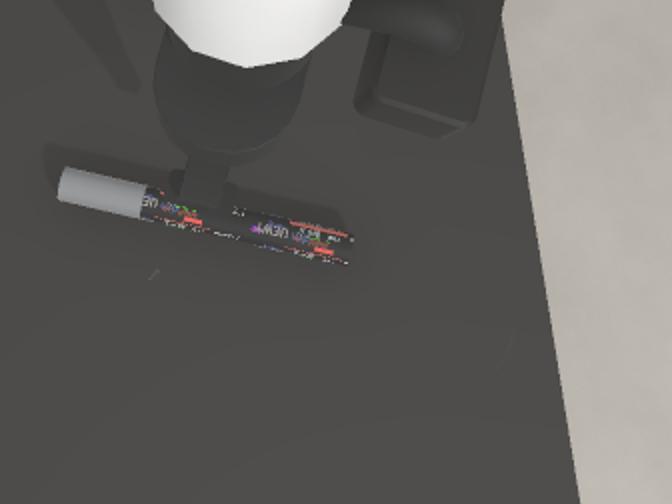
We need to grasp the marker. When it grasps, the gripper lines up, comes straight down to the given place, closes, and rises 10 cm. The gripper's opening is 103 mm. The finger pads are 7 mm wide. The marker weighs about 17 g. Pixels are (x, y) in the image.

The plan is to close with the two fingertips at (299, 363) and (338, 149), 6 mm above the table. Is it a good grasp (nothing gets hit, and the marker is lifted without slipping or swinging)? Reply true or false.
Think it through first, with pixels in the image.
Way in: clear.
The fingers overlap it by 10 mm from their tips.
Width at the pads: 15 mm
Once gripped, the pads press on it head-on.
Weight: about 17 g
Center of mass: (204, 216), 57 mm horizontally from the middle of where it's gripped
The pads can hold that.
Answer: true
